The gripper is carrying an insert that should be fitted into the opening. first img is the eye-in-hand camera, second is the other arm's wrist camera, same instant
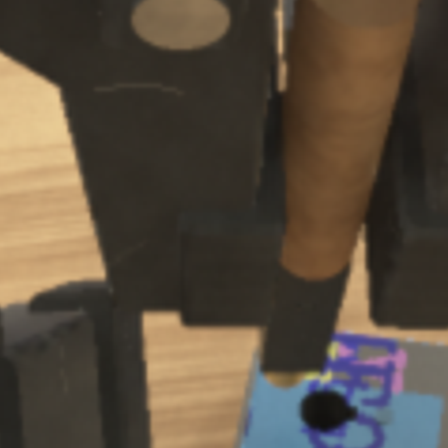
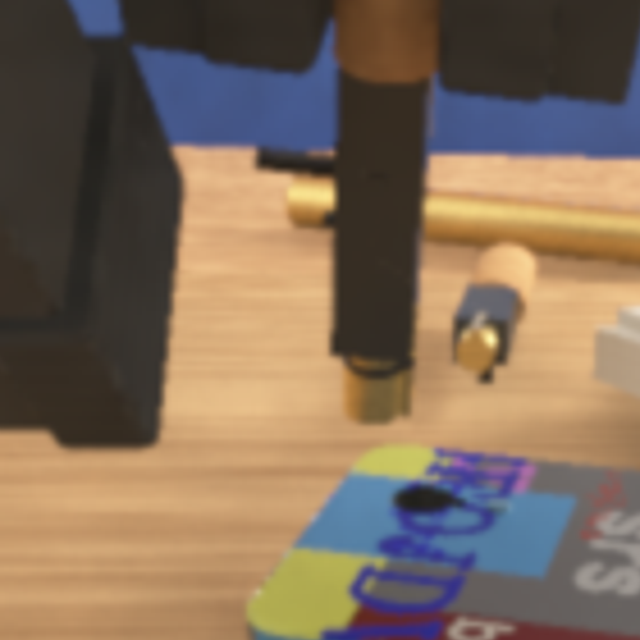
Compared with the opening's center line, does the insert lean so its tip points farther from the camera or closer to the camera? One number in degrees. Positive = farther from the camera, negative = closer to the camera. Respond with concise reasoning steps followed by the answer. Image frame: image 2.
If it were straight, the insert would be seen about 67° from end-on
It's seen about 55° from end-on
Its back end leans 67 - 55 = 12° closer to the camera, so its tip points farther from the camera
Answer: +12
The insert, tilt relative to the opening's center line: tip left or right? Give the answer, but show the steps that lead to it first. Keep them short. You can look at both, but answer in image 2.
Tip at (371, 409)
20 mm back along its center line: (382, 173)
If it were straight, that would be at (362, 151)
The difference has a component of 20.1 px right
At about 14.27 px/mm, that's 20.1 / 14.27 = 1.4 mm
Its back end leans asin(1.4 / 20) = 4° that way, so its tip points left
Answer: left
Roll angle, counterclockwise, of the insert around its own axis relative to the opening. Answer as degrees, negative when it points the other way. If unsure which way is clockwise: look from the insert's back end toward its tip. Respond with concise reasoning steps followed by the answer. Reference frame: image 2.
Across its tip, its midline runs from (337, 405) to (406, 413)
Matched to the opening, that would run from (338, 402) to (405, 416)
So it's rolled about 11° counterclockwise
Answer: +11
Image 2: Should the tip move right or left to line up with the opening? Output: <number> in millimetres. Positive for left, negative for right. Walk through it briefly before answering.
Tip at (371, 409), opening at (423, 499)
Gap along the axis ≈ 7.6 mm
Pushed straight in, it lands at (374, 496)
Its miss has a component of 48.7 px left
Scale that way ≈ 12.49 px/mm
Offset = 48.7 / 12.49 = 3.9 mm
Answer: -3.9
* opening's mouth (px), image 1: (324, 409)
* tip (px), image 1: (284, 367)
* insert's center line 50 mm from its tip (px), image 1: (343, 66)
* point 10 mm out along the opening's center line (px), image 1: (324, 353)
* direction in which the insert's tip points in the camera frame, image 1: [0.00, 0.35, 0.94]
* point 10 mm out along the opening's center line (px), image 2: (421, 382)
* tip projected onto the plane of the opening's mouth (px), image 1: (286, 409)
